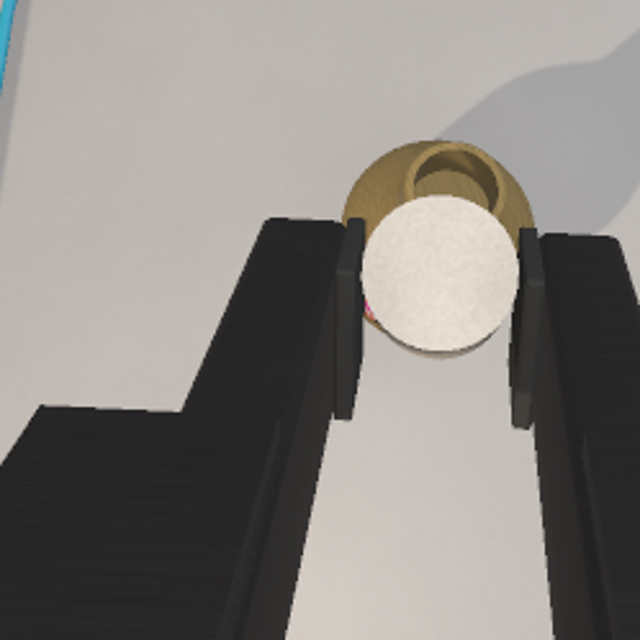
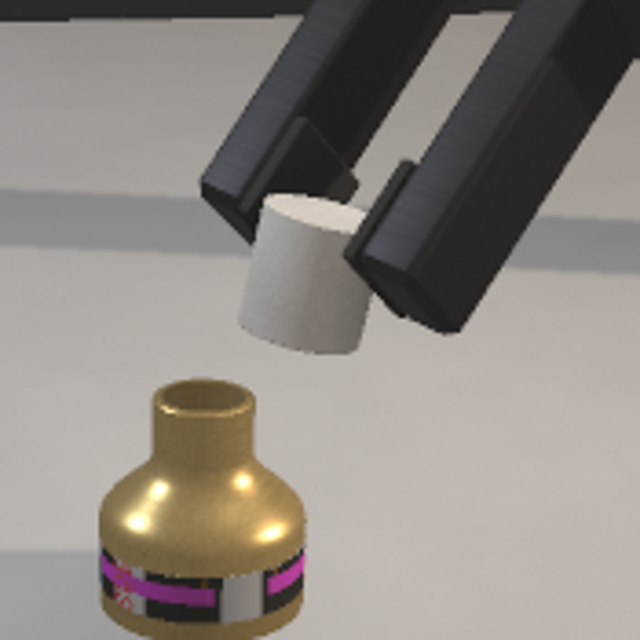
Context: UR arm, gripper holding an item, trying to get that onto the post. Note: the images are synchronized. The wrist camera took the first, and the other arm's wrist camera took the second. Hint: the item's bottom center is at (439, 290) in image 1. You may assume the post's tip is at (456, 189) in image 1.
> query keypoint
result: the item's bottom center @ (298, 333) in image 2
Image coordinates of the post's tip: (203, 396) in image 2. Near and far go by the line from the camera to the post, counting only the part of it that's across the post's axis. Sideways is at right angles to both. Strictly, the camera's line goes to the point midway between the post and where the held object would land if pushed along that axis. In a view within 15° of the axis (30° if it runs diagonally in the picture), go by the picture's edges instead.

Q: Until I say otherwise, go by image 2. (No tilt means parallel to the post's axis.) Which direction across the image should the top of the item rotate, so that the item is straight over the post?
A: Left
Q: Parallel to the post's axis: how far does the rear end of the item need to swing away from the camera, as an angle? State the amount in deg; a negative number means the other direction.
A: -3
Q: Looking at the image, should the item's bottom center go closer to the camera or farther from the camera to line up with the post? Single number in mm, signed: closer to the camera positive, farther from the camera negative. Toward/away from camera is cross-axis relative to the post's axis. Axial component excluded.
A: +12
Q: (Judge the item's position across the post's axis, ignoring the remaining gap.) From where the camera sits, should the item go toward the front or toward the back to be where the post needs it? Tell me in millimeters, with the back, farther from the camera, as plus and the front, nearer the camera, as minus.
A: -12 mm
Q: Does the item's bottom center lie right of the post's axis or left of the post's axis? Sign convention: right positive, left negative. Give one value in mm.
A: +15
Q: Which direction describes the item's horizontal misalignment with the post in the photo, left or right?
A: Right
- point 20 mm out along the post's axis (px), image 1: (475, 139)
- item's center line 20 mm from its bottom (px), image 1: (440, 273)
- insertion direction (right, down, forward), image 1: [-0.15, 0.24, 0.96]
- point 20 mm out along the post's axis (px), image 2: (205, 278)
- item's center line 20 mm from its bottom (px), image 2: (326, 217)
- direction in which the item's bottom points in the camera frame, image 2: [-0.22, 0.89, 0.41]
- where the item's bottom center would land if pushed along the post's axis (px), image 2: (296, 372)
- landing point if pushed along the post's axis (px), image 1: (433, 302)
